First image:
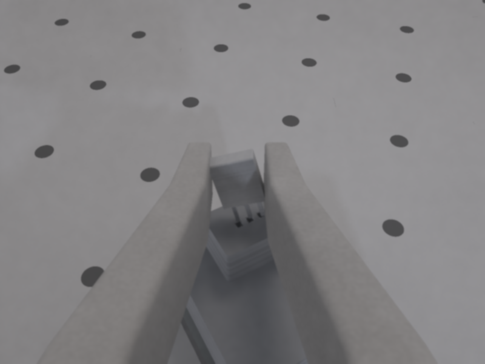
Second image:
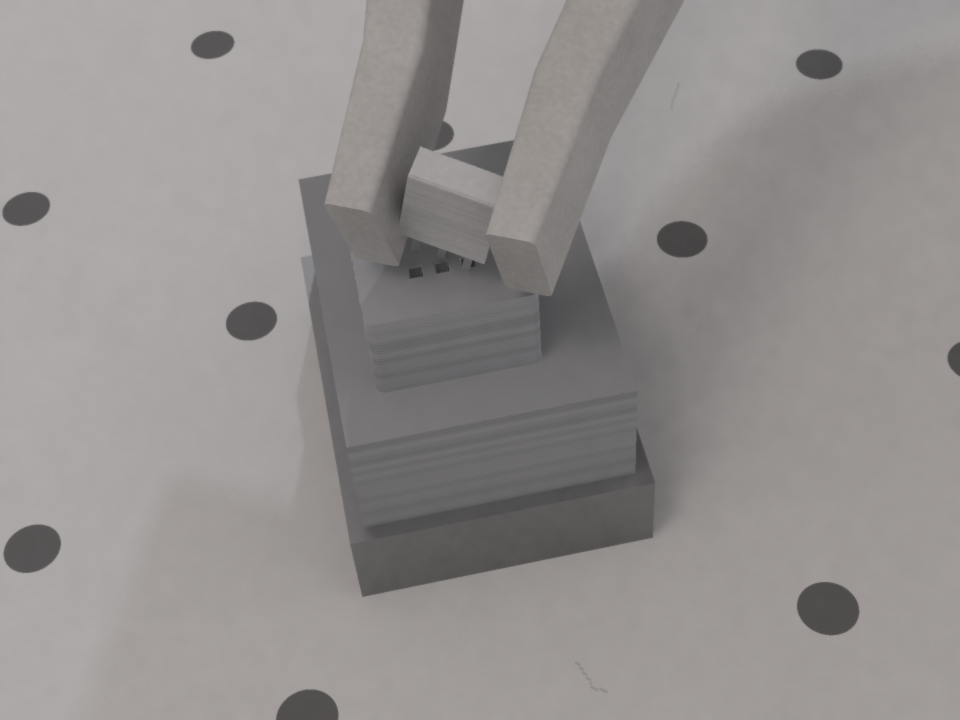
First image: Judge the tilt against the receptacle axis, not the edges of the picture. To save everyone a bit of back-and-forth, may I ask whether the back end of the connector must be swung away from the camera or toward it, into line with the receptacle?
Toward

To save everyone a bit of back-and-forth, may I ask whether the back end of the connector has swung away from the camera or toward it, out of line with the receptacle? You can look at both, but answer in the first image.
Away

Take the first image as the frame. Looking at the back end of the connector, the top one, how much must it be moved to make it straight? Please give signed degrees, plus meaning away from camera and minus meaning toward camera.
-10.4°

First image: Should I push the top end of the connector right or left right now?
Right

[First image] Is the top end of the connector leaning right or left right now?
Left

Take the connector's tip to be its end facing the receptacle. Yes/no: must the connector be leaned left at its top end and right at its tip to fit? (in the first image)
no

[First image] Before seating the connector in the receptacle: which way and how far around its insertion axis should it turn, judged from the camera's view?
counterclockwise 29.1°
